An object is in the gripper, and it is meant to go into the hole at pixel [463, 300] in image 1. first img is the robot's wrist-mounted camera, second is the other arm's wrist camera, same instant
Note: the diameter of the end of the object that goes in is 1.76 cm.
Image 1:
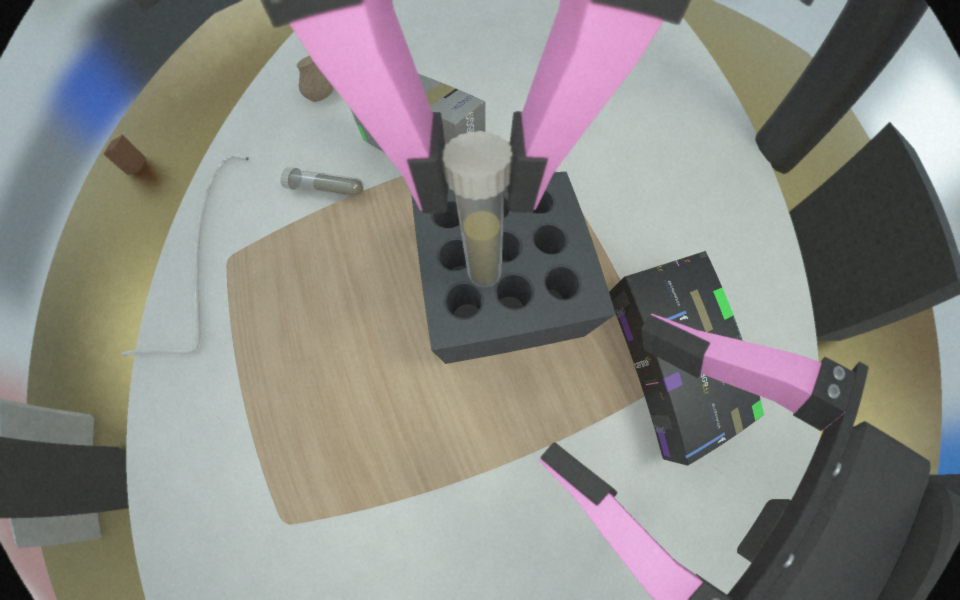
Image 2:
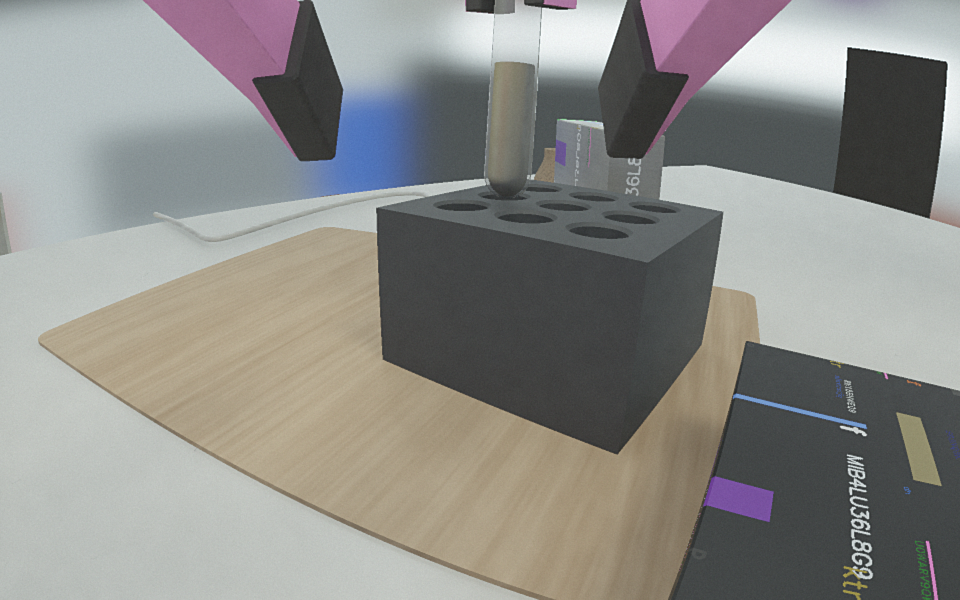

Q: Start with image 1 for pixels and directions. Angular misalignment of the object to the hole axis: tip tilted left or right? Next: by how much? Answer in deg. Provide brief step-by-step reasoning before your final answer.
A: Tip at x=485, y=278
50 mm back along its center line: x=481, y=226
If it were straight, that would be at x=484, y=234
The difference has a component of 2.0 px left
At about 2.43 px/mm, that's 2.0 / 2.43 = 0.8 mm
Its tail end leans asin(0.8 / 50) = 1° that way, so its tip points right
So: Right, 1 degree

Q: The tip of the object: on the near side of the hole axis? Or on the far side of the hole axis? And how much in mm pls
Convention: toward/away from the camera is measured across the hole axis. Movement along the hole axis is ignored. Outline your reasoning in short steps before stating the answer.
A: Image 1: tip at x=485, y=278, hole at x=463, y=300
Image 2: tip at x=505, y=198, hole at x=462, y=205
Let g be the gap along the axis, d the offset away from image 1's camera, and s the offset to the right in image 1
s ≈ 12.7 mm
In image 1 it looks 9.4 mm out along the axis: 0.31 g + 0.95 d - 0.11 s = 9.4
In image 2 it looks 2.9 mm out along the axis: 0.98 g + 0.14 d - 0.13 s = 2.9
Solving: g = 3.2 mm, d = 10.3 mm
So: Far side, 10.3 mm

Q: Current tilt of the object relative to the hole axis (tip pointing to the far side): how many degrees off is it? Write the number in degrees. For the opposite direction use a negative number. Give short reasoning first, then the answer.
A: If it were straight, the object would be seen about 21° from end-on
It's seen about 26° from end-on
Its tail end leans 26 - 21 = 5° to the far side, so its tip points to the near side
So: -5
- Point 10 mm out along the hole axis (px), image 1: x=462, y=294
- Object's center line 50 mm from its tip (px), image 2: x=514, y=66
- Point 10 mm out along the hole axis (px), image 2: x=462, y=179
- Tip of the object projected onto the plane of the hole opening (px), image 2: x=505, y=206
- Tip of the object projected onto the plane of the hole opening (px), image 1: x=485, y=280
